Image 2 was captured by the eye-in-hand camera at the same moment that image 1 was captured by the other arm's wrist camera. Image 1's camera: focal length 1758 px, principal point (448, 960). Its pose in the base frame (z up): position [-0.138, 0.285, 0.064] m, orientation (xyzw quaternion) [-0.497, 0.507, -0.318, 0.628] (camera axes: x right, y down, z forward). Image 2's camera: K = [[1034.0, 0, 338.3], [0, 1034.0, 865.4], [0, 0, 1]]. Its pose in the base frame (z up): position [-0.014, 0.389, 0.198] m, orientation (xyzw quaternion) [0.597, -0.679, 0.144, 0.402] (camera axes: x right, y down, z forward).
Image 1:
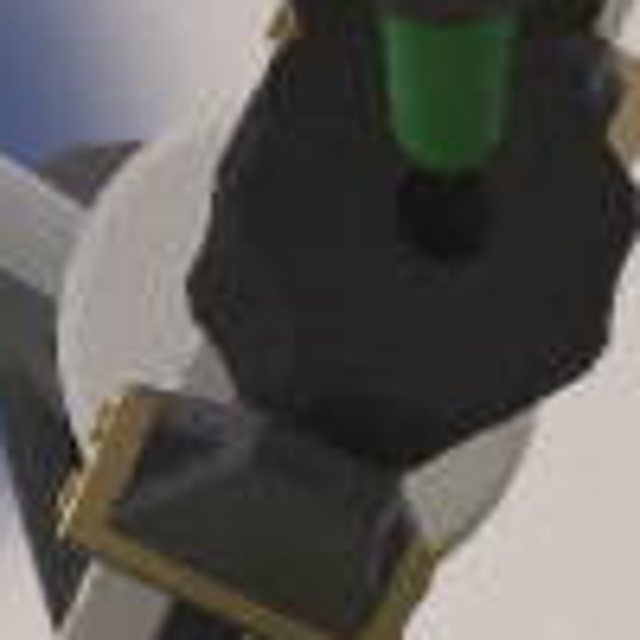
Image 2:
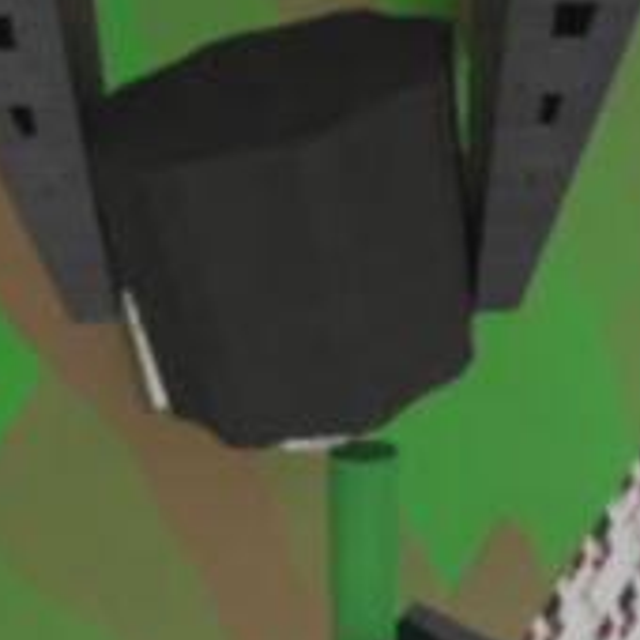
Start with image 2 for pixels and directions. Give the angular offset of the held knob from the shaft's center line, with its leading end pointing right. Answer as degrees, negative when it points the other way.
10.4
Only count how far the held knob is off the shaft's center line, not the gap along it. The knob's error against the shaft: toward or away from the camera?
Away
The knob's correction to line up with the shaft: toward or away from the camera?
Toward
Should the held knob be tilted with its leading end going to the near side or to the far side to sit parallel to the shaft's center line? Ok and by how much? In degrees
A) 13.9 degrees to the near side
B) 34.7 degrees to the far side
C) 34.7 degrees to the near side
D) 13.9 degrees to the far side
A
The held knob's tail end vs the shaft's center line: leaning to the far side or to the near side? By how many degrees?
near side, 13.9 degrees
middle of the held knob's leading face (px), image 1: (445, 210)
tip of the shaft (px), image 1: (448, 114)
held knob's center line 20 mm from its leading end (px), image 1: (378, 279)
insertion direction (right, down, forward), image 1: [0.00, 0.18, -0.98]
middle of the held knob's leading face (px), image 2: (321, 359)
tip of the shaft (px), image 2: (362, 450)
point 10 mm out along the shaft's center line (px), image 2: (362, 345)
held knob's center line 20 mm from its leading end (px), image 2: (272, 131)
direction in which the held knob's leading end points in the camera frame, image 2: [0.20, 0.60, 0.78]
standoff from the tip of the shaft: 8.5 mm
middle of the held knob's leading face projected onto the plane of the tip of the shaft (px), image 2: (323, 446)
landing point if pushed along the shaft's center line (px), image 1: (445, 181)
